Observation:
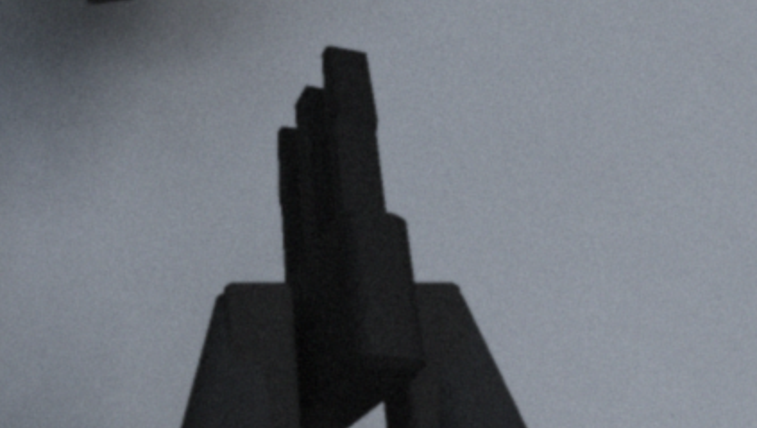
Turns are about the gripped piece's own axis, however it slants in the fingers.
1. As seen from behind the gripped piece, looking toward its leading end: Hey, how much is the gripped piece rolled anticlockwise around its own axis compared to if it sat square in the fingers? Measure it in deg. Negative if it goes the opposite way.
-15

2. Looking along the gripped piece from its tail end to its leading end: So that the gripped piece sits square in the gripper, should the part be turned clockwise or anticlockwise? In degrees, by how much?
anticlockwise, 15°

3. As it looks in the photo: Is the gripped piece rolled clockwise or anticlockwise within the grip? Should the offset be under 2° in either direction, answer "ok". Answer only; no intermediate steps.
clockwise

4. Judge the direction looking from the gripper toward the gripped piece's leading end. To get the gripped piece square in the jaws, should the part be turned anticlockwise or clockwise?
anticlockwise
